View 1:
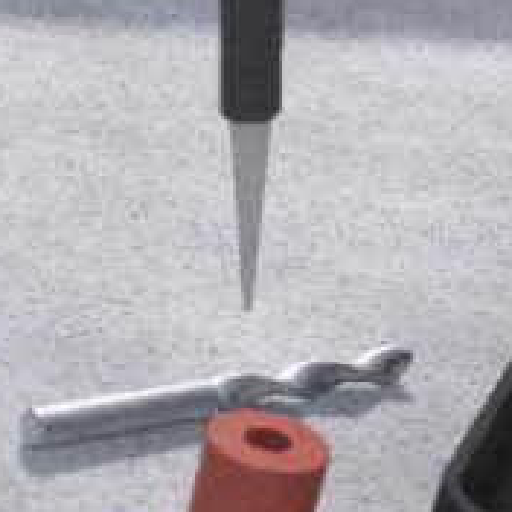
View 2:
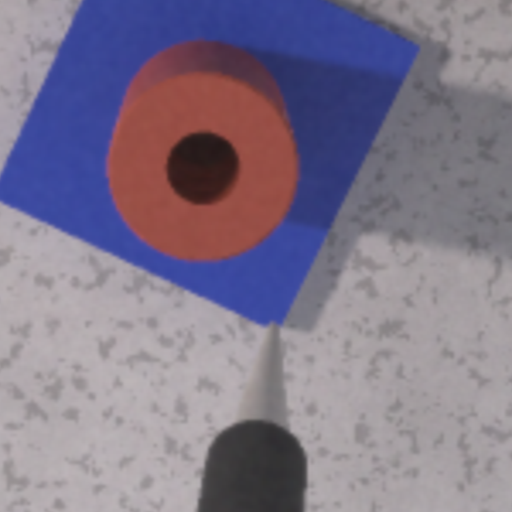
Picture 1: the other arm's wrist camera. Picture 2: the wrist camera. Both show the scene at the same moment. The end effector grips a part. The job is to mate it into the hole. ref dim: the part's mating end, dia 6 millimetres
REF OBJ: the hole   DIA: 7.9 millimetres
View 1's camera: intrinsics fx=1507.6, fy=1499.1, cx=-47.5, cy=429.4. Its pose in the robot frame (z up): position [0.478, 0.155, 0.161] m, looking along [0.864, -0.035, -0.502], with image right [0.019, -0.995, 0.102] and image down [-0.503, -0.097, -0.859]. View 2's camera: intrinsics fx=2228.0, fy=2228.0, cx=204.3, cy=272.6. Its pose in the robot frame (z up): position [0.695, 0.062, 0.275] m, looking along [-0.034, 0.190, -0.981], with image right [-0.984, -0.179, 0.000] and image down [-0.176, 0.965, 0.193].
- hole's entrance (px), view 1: (268, 439)
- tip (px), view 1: (247, 310)
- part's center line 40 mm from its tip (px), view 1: (251, 40)
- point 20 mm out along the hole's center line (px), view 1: (294, 329)
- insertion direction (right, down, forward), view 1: [-0.10, 0.86, 0.50]
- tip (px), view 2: (273, 327)
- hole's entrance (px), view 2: (203, 168)
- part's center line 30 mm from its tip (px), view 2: (256, 465)
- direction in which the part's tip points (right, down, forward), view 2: [0.08, -0.36, 0.93]
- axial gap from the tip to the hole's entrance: 26.4 mm
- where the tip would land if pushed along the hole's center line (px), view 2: (266, 274)
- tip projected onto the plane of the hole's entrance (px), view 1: (213, 461)

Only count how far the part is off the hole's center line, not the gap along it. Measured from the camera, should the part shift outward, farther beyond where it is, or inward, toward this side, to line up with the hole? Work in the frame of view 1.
Outward

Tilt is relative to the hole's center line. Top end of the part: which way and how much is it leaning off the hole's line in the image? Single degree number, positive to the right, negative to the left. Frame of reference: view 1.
-11°

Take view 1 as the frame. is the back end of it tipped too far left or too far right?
left

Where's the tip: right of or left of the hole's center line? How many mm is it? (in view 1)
left, 7.5 mm
